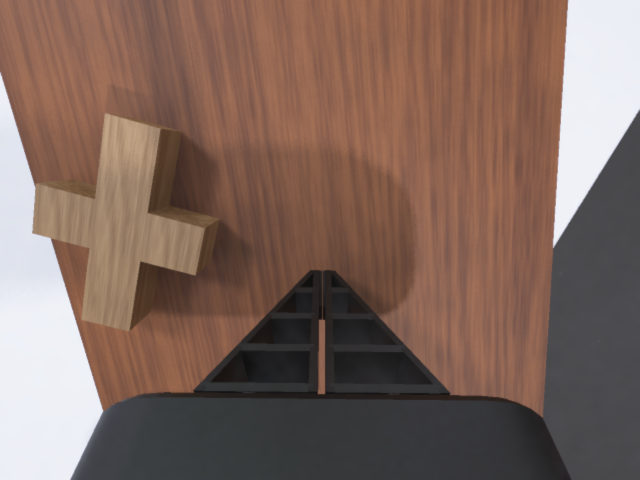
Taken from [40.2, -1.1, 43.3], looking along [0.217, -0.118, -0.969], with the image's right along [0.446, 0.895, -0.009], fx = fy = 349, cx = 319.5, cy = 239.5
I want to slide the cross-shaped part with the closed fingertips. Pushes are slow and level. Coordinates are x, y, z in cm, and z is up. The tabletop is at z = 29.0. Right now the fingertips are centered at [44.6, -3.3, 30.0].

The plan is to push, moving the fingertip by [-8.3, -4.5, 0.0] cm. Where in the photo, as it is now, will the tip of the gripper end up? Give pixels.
[112, 136]

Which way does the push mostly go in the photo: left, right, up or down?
left

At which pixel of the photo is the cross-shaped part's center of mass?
[131, 225]

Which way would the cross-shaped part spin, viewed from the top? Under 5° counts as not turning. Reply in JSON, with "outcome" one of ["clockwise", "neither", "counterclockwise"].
{"outcome": "counterclockwise"}
